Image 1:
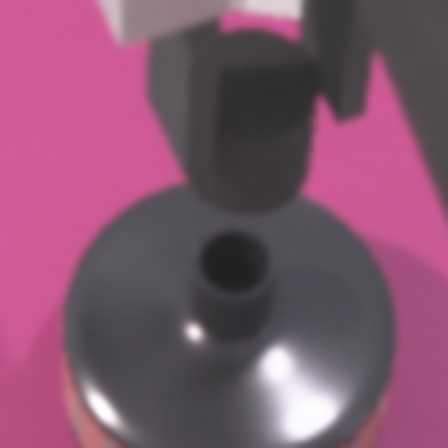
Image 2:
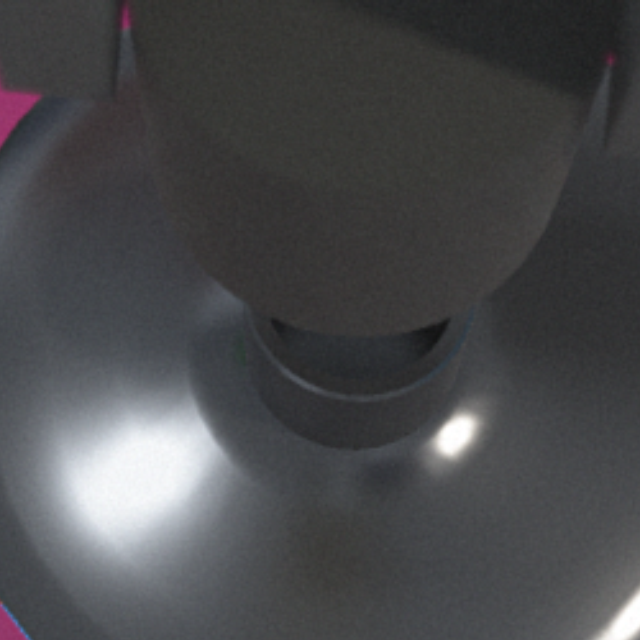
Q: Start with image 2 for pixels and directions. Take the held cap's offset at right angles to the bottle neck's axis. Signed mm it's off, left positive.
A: 0.9 mm
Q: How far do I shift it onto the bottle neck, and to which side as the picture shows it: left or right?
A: 0.9 mm to the right
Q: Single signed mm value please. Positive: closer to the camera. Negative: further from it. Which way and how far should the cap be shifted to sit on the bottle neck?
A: -0.9
